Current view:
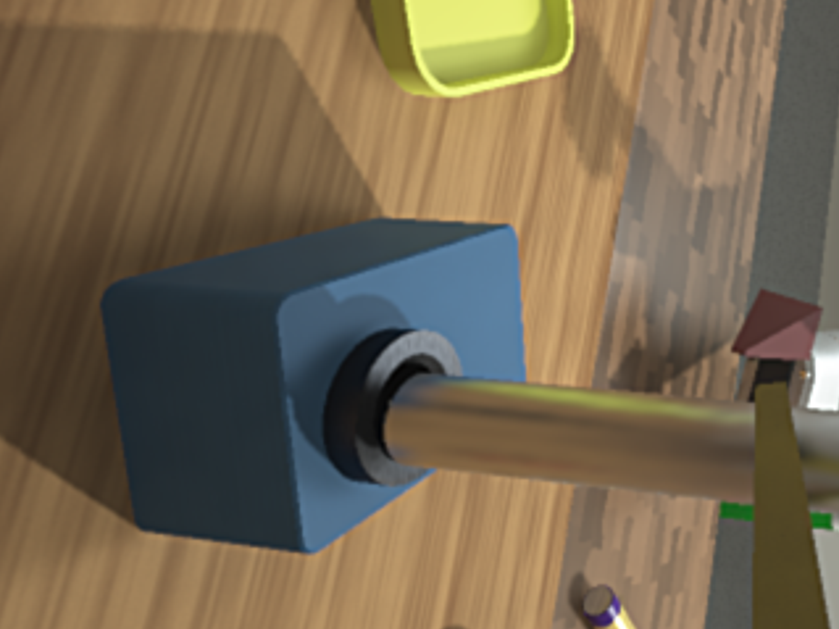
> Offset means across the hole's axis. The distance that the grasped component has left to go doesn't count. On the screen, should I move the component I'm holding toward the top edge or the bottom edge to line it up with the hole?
top

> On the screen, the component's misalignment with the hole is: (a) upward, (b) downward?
(b) downward

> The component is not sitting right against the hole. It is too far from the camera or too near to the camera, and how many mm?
Too near to the camera, by 3 mm.

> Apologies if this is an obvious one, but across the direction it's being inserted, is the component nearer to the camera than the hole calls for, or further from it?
nearer
